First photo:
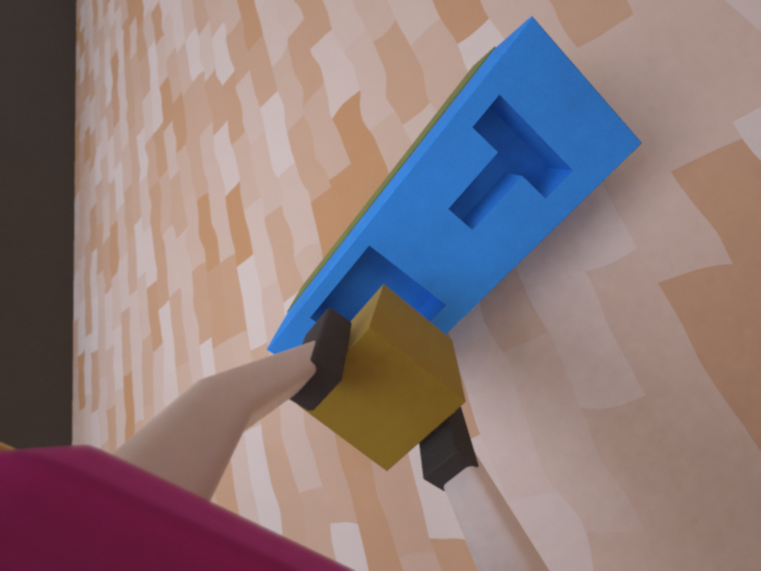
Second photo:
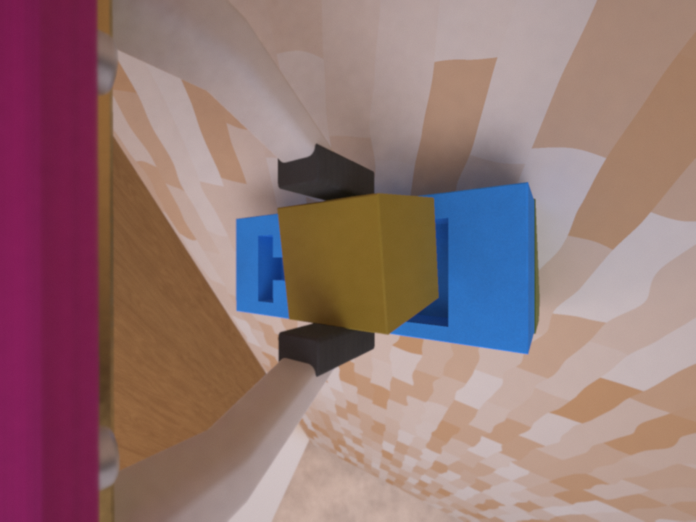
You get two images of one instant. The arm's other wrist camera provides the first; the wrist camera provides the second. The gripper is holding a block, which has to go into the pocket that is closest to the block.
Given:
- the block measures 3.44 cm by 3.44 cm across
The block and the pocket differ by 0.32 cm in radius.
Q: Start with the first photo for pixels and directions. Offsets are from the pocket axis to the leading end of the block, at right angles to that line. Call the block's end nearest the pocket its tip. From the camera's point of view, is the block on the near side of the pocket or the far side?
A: The far side.

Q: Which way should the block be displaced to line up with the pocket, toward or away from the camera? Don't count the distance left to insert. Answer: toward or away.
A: toward

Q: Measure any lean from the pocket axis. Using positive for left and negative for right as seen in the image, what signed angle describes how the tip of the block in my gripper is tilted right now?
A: -5.7°

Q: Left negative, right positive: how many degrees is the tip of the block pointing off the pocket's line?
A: 5.7°

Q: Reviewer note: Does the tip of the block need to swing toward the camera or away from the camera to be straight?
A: The tip needs to swing 5.7° toward the camera.

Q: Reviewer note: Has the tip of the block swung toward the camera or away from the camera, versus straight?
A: The tip has swung 5.7° away from the camera.

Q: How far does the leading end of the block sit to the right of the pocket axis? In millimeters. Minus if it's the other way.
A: 5.0

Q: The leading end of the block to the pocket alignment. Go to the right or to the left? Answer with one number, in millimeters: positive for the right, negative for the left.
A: -5.0

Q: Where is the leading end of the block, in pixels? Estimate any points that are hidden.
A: (389,342)

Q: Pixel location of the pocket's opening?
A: (377,311)

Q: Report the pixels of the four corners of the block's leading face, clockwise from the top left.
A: (383,285), (450,339), (395,393), (331,344)

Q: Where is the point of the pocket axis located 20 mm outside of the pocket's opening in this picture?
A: (376,336)

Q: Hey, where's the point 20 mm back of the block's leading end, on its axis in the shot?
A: (385,368)

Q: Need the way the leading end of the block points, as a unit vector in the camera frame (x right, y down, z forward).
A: [0.11, -0.29, 0.95]

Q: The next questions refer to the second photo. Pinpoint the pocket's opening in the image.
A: (398,271)

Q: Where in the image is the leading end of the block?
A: (391,249)

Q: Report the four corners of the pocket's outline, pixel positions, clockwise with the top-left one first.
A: (356,225), (448,217), (448,327), (356,315)

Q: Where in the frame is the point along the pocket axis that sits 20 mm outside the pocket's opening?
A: (374,273)

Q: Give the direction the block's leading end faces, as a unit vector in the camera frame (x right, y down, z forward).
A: [0.57, -0.14, 0.81]

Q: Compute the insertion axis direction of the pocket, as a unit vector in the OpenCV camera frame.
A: [0.56, 0.00, 0.83]

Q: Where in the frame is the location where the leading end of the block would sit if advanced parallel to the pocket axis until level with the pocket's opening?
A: (404,250)

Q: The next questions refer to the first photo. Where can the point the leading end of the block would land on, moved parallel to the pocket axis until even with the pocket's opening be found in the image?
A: (389,327)

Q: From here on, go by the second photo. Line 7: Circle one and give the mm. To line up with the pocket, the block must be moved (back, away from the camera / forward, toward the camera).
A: Back, away from the camera, 2.8 mm

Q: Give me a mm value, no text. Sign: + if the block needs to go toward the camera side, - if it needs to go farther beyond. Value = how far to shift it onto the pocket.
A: -2.8

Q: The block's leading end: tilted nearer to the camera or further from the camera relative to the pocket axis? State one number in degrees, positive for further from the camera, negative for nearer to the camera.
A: -0.8
